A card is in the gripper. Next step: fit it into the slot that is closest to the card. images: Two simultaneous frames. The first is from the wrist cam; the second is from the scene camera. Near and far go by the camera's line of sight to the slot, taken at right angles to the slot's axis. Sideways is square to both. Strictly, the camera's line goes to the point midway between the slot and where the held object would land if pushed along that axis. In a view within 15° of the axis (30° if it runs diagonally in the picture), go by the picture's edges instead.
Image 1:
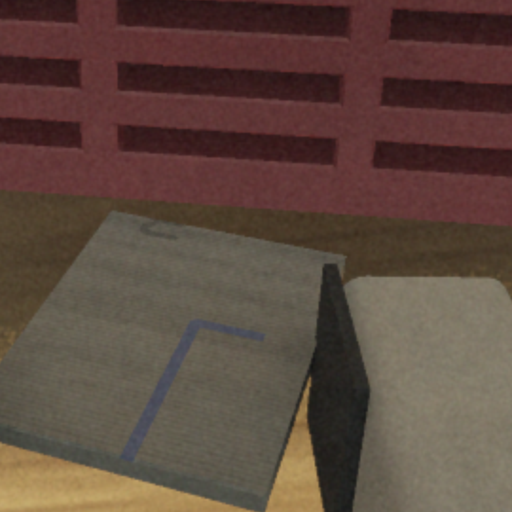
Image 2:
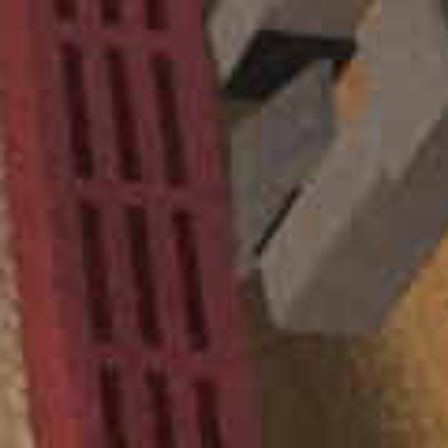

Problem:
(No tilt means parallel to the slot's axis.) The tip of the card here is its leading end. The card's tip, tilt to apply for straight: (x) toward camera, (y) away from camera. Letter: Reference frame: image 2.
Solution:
x
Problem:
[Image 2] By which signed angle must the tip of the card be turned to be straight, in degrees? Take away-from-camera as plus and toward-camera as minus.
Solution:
-9.2°
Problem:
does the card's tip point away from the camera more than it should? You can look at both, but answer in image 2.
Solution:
yes
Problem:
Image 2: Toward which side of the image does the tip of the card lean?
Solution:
Left
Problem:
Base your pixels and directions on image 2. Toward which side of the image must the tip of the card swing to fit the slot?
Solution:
Right
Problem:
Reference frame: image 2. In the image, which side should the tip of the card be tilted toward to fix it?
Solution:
Right
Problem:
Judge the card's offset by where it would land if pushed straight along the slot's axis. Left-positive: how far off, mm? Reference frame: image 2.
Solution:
1.0 mm
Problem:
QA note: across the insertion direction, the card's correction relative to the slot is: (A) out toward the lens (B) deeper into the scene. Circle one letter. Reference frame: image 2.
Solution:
A
